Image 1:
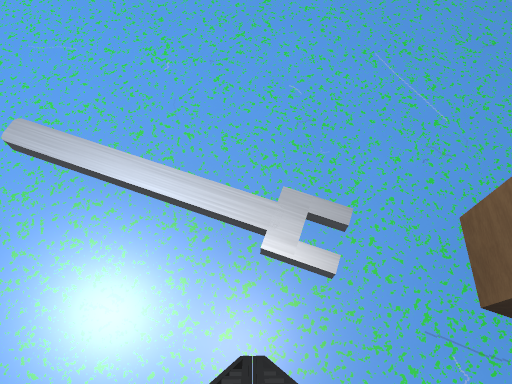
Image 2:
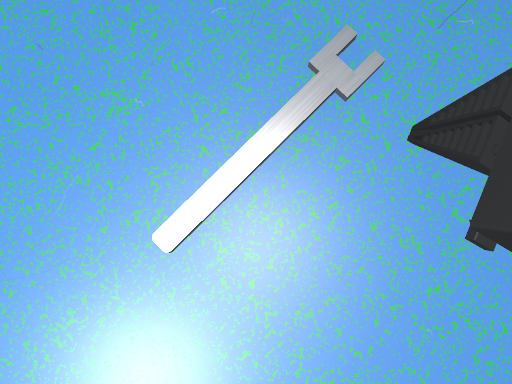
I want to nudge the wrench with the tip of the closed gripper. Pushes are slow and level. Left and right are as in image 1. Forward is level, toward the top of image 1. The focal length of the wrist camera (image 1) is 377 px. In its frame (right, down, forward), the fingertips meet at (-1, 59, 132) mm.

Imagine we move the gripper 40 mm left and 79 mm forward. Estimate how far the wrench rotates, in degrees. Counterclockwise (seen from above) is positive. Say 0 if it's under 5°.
0

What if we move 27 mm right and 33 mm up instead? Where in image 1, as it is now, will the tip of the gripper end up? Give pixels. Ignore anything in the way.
(350, 356)

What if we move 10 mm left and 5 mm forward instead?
(225, 345)

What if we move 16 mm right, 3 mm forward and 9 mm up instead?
(300, 349)
